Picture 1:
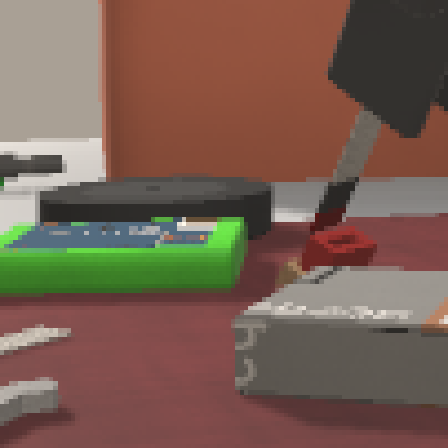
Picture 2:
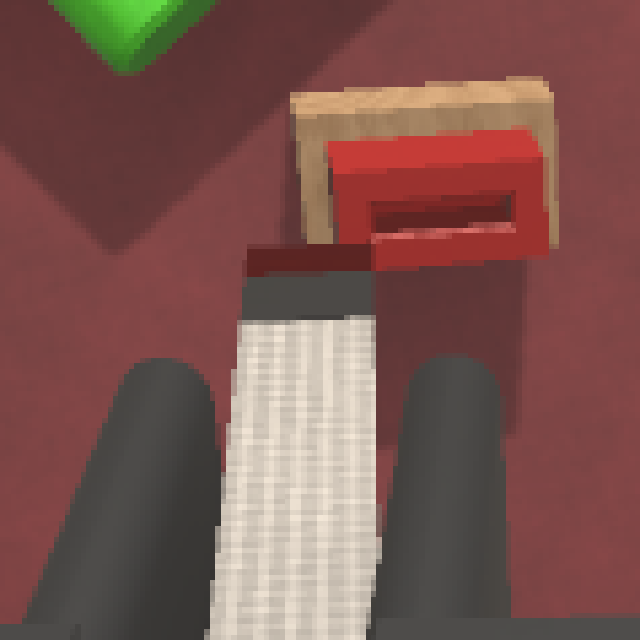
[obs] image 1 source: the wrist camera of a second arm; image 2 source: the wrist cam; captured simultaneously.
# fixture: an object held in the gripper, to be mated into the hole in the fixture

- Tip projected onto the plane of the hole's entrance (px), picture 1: (316, 246)
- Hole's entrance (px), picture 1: (344, 239)
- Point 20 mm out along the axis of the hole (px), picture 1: (386, 142)

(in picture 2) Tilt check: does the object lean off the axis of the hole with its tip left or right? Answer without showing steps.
Right

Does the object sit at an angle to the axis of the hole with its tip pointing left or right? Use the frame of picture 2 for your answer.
Right
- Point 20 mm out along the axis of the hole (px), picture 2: (489, 336)
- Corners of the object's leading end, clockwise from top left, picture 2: (247, 248), (372, 242), (373, 254), (248, 260)
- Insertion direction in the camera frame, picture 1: [-0.37, 0.77, 0.52]

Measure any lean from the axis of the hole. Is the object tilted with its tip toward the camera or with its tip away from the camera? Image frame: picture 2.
It's tilted 2° with its tip toward the camera.

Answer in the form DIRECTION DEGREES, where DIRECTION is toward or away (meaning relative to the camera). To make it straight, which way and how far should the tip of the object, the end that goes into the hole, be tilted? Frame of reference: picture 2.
away 2
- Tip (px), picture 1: (324, 227)
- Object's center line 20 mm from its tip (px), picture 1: (365, 130)
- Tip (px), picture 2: (310, 251)

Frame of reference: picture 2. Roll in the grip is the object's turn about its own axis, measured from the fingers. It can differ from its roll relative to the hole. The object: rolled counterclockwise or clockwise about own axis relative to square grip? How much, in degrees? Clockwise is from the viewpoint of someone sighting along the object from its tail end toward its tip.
0°

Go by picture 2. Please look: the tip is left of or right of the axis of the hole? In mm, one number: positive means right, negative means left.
-8.1

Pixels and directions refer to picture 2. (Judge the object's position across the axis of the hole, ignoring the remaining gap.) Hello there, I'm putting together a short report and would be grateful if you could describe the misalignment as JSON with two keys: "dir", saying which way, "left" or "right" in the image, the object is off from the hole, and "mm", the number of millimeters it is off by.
{"dir": "left", "mm": 8.1}
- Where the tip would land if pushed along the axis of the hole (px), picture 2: (306, 229)
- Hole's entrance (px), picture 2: (443, 215)
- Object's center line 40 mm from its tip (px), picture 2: (294, 620)

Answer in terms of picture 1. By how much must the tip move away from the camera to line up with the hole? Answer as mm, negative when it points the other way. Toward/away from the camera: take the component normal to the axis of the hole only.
7.1

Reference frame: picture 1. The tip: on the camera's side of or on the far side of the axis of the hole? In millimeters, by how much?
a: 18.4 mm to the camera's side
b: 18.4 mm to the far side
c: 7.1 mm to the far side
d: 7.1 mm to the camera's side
d
